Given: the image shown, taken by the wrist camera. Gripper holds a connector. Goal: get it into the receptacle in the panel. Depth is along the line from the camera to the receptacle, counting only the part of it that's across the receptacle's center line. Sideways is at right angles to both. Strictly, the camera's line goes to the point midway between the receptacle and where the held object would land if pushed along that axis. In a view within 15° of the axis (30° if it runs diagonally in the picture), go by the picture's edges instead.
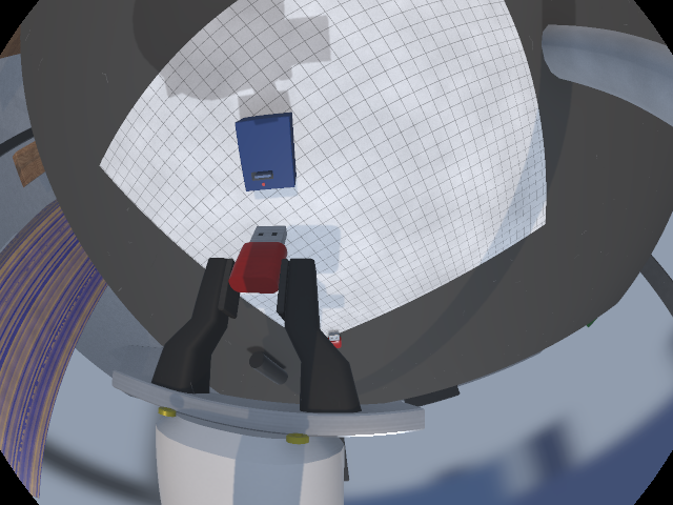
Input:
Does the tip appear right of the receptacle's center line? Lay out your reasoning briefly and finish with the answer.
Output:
Tip at (271, 230), receptacle at (262, 175)
Gap along the axis ≈ 51.5 mm
Pushed straight in, it lands at (283, 180)
Its miss has a component of 21.5 px right
Scale that way ≈ 1.72 px/mm
Offset = 21.5 / 1.72 = 12.5 mm
Answer: yes
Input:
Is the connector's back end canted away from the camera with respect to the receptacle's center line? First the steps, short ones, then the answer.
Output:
If it were straight, the connector would be seen about 35° from end-on
It's seen about 37° from end-on
Its back end leans 37 - 35 = 2° away from the camera, so its tip points towards the camera
Answer: yes
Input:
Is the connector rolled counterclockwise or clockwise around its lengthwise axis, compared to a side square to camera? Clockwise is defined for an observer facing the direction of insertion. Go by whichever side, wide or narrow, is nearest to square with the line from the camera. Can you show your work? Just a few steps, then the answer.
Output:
Across its tip, its midline runs from (257, 230) to (286, 230)
Square to the camera, that would run from (257, 225) to (286, 235)
So it's rolled about 26° counterclockwise
Answer: counterclockwise
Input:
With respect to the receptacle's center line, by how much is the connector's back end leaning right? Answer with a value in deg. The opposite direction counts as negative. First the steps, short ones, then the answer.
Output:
Tip at (271, 230)
20 mm back along its center line: (259, 264)
If it were straight, that would be at (265, 264)
The difference has a component of 5.1 px left
At about 3.0 px/mm, that's 5.1 / 3.0 = 1.7 mm
Its back end leans asin(1.7 / 20) = 5° that way, so its tip points right
Answer: -5
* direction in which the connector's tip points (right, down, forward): [0.00, -0.64, 0.77]
